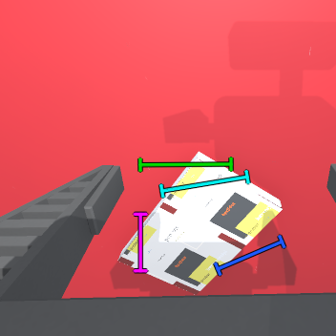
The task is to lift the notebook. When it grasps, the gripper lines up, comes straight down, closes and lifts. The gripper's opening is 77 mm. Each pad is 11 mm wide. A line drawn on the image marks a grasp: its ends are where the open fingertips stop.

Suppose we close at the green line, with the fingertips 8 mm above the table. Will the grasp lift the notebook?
No.
